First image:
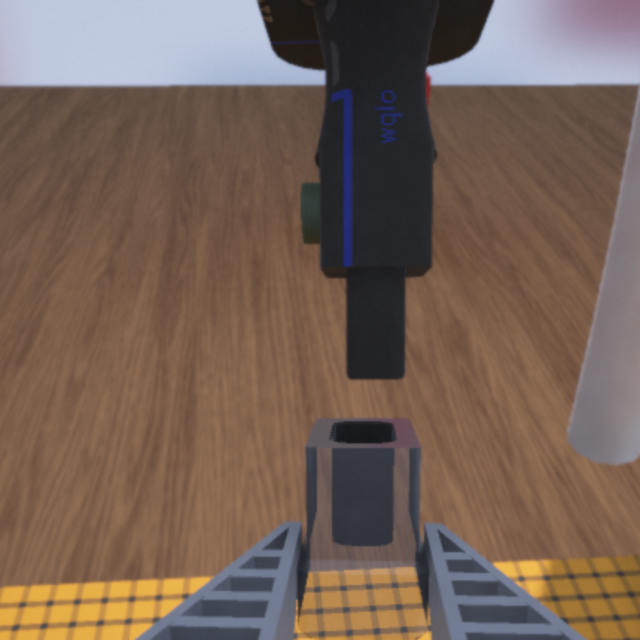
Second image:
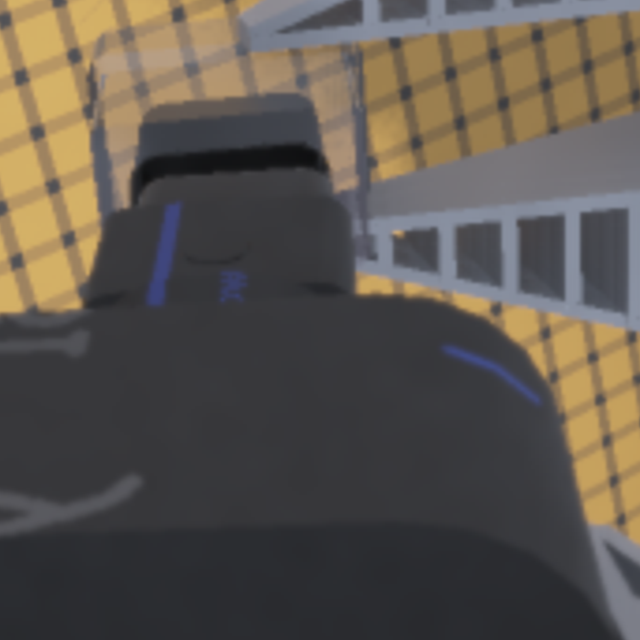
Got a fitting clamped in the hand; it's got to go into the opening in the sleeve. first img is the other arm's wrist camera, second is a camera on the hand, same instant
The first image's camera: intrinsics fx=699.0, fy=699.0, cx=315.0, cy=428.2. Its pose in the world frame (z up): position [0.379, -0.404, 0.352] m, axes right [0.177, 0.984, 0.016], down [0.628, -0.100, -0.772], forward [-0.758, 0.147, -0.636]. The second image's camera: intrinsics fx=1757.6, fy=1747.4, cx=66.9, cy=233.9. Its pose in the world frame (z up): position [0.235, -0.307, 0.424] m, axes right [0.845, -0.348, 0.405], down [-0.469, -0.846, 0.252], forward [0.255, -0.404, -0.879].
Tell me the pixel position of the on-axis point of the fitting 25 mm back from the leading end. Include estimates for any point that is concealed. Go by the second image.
(226, 335)

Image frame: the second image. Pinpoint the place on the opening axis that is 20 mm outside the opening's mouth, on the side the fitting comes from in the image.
(232, 282)

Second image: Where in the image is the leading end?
(238, 214)

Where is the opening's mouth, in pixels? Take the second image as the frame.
(230, 197)

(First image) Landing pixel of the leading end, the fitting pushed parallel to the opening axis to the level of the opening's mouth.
(374, 432)

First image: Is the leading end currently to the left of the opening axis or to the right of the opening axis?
right

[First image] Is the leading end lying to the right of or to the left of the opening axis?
right

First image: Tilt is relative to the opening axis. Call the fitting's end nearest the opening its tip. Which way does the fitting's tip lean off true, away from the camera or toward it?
Toward

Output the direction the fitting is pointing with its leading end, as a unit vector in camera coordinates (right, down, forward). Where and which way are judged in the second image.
[0.12, -0.40, 0.91]

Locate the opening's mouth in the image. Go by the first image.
(362, 431)

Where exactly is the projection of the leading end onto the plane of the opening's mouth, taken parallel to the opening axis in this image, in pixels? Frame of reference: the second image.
(237, 178)

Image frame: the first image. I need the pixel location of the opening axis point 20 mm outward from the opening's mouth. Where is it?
(363, 306)

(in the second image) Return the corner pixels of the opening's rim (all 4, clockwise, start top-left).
(129, 159), (324, 143), (331, 234), (139, 249)

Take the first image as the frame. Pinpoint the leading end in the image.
(374, 376)

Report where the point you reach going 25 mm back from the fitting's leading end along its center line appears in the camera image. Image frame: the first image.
(375, 214)

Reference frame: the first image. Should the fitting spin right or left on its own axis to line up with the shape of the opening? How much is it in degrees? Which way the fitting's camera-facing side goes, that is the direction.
0 degrees

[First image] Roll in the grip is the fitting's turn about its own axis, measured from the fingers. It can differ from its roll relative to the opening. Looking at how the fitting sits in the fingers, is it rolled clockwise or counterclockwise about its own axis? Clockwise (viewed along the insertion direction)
counterclockwise

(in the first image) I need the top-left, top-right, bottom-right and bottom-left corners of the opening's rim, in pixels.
(335, 421), (390, 421), (395, 442), (330, 442)
